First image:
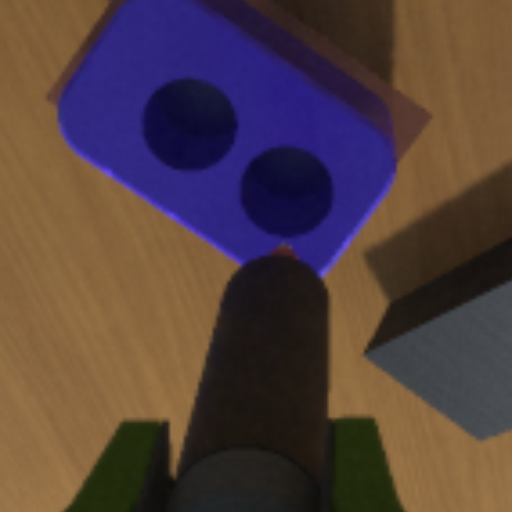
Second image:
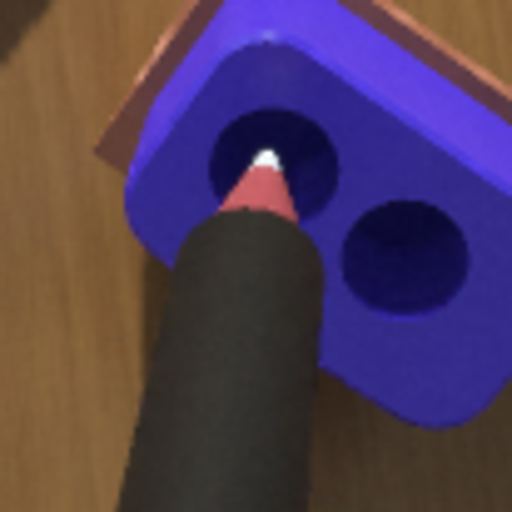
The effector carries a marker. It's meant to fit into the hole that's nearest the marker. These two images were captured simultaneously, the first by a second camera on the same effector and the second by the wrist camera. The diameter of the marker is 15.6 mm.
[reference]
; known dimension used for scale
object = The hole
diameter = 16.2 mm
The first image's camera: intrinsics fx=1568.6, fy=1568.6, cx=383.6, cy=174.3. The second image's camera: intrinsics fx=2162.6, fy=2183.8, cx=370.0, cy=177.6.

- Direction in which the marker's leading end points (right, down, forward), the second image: [0.01, -0.37, 0.93]
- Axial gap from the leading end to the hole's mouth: 13 mm
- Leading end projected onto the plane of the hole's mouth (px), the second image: (272, 123)
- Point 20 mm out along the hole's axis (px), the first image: (281, 224)
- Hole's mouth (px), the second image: (274, 170)
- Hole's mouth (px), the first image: (286, 192)
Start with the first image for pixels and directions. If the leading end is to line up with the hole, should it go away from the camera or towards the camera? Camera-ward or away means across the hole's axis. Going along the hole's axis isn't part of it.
Towards
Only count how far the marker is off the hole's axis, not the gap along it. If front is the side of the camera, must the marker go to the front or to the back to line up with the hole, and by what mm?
To the front, 6 mm.
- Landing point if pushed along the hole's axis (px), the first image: (287, 226)
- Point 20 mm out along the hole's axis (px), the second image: (266, 227)
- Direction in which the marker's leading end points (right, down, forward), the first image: [-0.03, -0.20, 0.98]
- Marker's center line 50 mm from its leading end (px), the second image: (238, 343)
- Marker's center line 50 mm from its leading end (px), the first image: (271, 339)
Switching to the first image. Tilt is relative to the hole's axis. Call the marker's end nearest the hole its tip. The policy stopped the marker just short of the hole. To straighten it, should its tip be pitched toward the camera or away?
Its tip should be pitched toward the camera.
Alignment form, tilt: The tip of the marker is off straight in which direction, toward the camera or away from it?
The tip is off straight by 2.6° away from the camera.
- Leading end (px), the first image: (284, 247)
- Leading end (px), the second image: (267, 156)
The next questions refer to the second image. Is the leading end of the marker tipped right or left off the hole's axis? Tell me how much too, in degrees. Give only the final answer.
Right, 0.2°
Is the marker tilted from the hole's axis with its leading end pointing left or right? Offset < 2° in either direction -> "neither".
neither
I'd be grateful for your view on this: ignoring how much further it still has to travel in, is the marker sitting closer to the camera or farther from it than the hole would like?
closer
